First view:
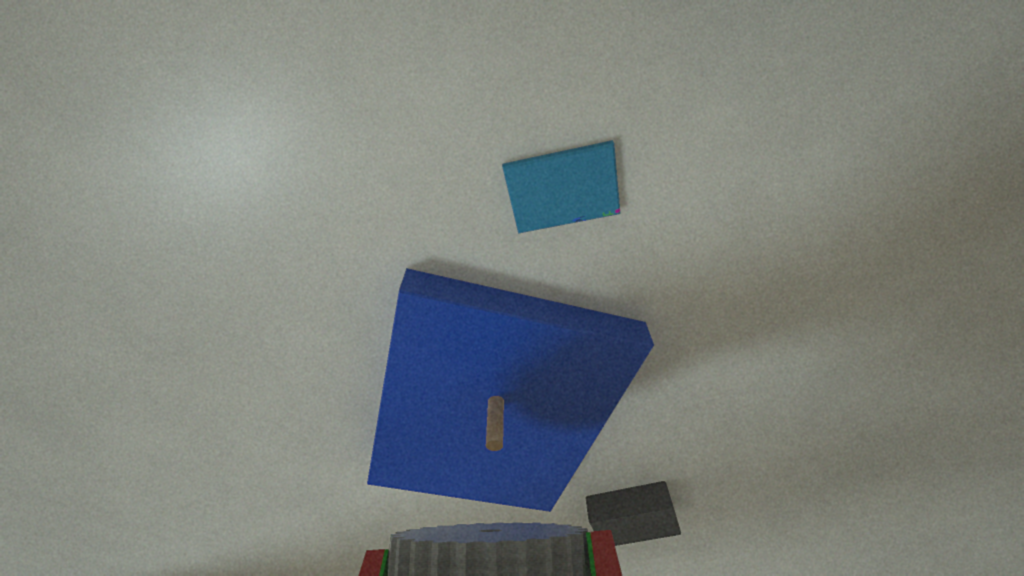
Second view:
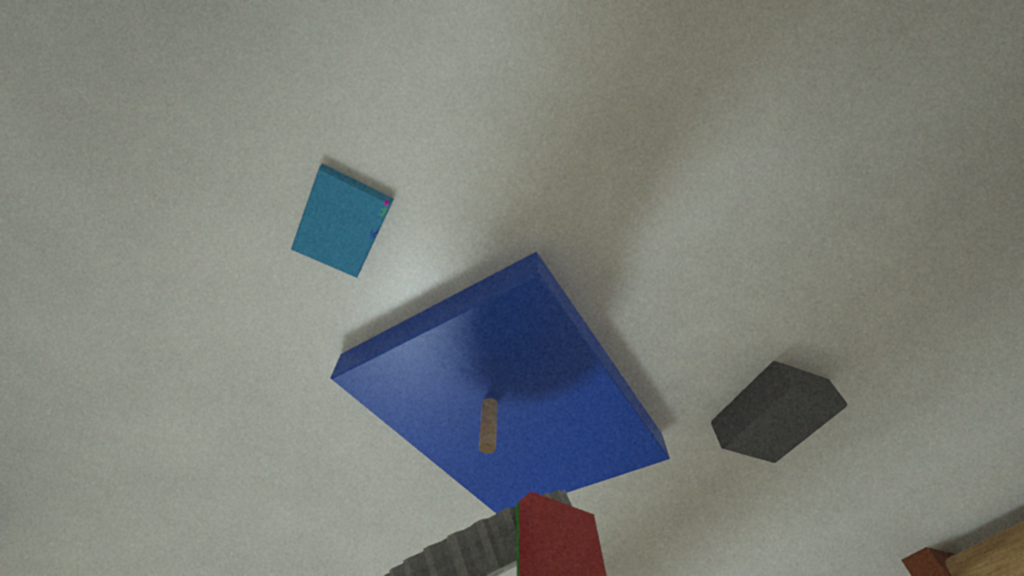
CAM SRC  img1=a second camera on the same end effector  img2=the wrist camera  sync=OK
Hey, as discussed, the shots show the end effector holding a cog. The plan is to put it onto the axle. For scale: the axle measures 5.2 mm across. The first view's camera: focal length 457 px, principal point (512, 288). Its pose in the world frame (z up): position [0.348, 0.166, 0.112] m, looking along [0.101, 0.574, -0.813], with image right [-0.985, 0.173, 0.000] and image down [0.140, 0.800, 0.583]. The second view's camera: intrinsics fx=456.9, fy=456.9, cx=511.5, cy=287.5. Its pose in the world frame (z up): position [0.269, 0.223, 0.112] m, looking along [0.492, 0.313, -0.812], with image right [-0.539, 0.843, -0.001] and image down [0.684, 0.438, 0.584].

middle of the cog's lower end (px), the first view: (490, 530)
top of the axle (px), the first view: (494, 445)
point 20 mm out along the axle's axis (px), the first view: (491, 511)
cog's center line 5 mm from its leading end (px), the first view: (490, 553)
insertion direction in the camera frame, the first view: [0.00, -0.58, 0.81]
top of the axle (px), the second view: (487, 448)
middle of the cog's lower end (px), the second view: (479, 534)
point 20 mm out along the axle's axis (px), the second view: (483, 514)
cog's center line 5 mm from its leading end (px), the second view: (486, 554)
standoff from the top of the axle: 25.4 mm
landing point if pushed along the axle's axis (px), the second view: (484, 447)
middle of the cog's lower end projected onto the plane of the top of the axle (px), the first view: (493, 443)

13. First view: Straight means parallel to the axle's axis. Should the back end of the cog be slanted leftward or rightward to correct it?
It should be slanted leftward.

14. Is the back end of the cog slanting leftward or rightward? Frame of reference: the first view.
It slants rightward.

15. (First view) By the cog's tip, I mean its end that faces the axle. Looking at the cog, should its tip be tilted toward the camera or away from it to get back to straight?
away

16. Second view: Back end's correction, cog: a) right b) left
b

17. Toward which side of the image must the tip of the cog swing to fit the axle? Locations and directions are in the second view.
Right
